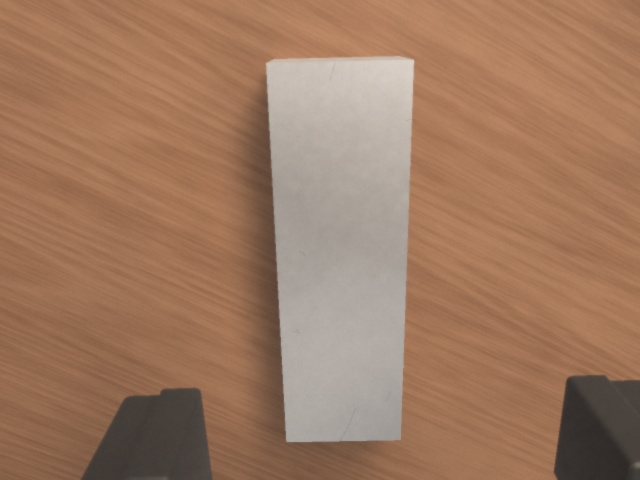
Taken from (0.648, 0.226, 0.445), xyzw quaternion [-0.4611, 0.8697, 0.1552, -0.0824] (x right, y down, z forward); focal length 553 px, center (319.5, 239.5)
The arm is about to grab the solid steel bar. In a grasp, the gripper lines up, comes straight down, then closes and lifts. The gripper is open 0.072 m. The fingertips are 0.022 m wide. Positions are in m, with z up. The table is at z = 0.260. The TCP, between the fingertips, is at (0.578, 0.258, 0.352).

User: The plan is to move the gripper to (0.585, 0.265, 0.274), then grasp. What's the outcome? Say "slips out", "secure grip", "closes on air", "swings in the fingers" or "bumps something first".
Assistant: secure grip

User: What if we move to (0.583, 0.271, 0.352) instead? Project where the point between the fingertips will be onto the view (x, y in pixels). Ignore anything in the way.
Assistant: (320, 442)
